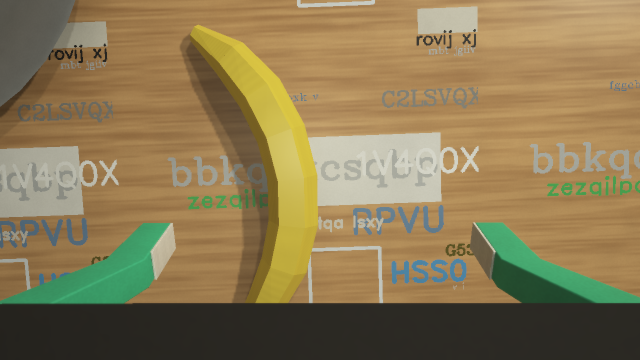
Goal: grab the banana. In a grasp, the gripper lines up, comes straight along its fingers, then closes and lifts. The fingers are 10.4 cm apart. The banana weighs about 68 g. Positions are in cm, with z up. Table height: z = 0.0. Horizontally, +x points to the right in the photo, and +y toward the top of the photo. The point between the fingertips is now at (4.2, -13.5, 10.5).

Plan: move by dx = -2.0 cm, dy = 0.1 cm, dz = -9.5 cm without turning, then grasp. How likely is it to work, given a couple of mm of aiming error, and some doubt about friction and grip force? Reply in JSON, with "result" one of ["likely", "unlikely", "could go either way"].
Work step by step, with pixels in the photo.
Open fingertips: (192, 197) and (380, 197)
Their height above the table: 1.0 cm
Way in: clear.
The fingers overlap it by 1.6 cm from their tips.
Width at the pads: 2.6 cm
Once gripped, the pads press on it head-on.
Weight: about 68 g
Center of mass: (273, 180)
The pads can hold that.
Answer: {"result": "likely"}

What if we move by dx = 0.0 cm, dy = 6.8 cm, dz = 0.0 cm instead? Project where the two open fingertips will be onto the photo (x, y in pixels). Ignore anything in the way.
(168, 36) and (477, 35)

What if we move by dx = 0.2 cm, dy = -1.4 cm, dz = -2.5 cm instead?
(198, 257) and (453, 256)
